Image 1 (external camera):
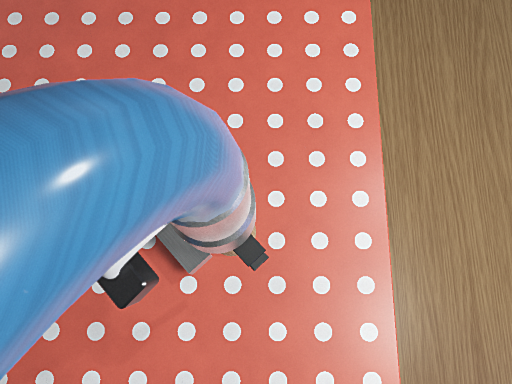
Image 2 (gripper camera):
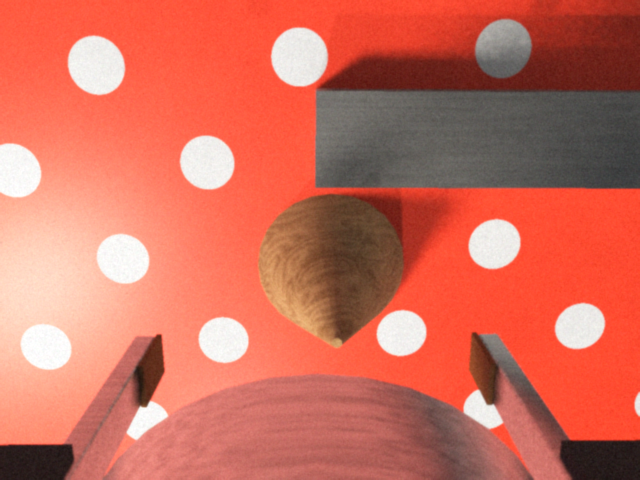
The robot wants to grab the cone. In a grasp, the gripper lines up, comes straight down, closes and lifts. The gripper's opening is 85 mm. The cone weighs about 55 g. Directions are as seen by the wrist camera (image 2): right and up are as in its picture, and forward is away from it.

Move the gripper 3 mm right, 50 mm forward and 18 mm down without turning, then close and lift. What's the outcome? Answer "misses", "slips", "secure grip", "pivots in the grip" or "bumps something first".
misses

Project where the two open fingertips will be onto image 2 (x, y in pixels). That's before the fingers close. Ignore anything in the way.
(207, 376) and (441, 374)

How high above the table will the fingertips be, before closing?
59 mm

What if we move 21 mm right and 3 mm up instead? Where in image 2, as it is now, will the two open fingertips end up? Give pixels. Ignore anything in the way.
(237, 343) and (543, 341)

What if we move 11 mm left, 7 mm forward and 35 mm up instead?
(132, 227) and (425, 226)
